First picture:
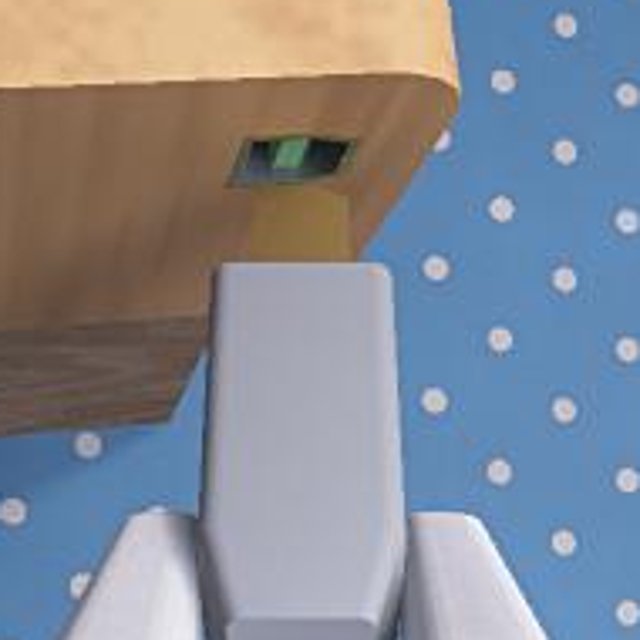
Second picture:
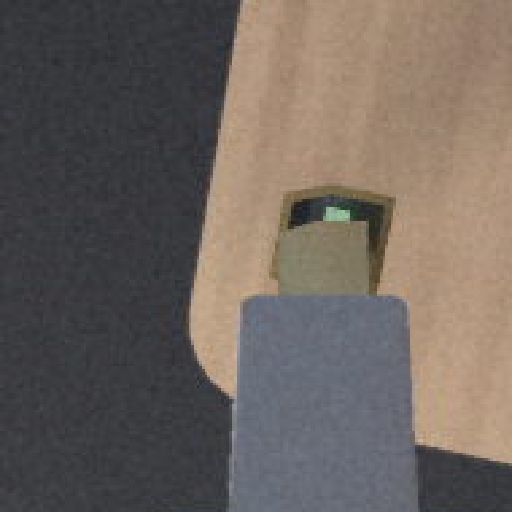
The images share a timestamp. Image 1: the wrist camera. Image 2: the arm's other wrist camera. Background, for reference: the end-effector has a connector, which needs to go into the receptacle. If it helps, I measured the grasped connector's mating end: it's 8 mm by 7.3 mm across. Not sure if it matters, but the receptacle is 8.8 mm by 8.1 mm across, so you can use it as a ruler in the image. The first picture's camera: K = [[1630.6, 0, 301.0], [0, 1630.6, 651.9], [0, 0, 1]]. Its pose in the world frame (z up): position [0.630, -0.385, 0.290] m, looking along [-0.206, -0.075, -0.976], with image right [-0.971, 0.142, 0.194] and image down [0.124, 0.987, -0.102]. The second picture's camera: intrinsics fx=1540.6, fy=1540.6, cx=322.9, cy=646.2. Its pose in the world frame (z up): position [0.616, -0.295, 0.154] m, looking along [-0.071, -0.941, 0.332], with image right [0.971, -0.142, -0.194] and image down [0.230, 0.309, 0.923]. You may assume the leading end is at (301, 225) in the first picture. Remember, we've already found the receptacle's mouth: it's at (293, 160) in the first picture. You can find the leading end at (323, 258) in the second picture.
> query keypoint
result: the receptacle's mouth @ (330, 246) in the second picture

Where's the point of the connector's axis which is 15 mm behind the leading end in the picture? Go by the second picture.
(323, 378)
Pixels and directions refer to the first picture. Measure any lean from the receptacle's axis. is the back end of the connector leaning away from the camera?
no
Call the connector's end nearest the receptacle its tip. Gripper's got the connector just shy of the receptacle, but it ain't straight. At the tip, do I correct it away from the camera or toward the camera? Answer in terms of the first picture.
Toward
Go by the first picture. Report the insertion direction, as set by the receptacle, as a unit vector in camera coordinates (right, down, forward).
[-0.13, -0.99, 0.08]
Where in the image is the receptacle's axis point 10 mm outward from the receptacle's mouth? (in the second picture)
(315, 254)
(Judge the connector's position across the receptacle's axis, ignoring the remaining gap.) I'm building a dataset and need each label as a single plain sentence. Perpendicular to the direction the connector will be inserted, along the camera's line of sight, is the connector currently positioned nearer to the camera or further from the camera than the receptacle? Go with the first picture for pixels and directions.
It is positioned nearer to the camera.
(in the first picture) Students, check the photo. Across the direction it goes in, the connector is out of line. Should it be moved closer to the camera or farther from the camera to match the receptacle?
Farther
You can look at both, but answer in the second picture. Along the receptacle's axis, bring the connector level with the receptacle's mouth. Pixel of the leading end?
(331, 254)
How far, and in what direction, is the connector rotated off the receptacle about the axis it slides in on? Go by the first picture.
9 degrees counterclockwise
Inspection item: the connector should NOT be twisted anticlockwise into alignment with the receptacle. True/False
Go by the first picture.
True
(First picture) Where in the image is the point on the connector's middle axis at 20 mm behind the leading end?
(301, 398)
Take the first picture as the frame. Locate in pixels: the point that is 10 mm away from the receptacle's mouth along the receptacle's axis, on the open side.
(309, 281)
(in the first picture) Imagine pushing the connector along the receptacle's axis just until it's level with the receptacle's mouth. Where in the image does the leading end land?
(292, 157)
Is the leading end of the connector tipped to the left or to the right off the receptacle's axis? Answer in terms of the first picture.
right
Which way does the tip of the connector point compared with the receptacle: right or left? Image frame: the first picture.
Right
